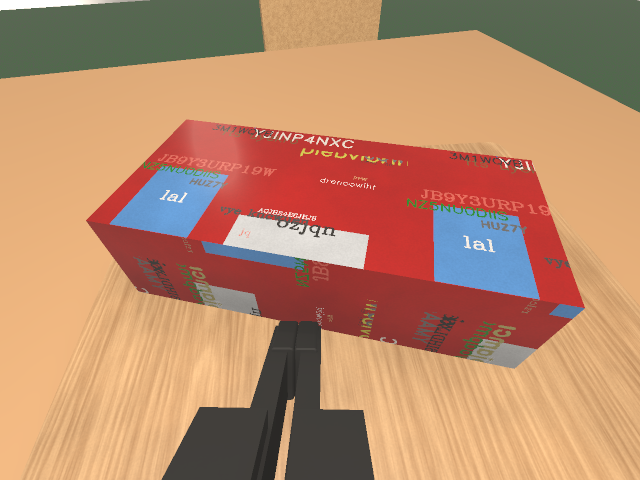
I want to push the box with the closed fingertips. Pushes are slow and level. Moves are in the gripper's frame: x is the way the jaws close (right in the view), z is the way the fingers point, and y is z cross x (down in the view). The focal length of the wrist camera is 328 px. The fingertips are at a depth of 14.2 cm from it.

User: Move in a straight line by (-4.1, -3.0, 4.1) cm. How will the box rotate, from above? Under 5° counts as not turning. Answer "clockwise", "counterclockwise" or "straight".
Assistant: clockwise
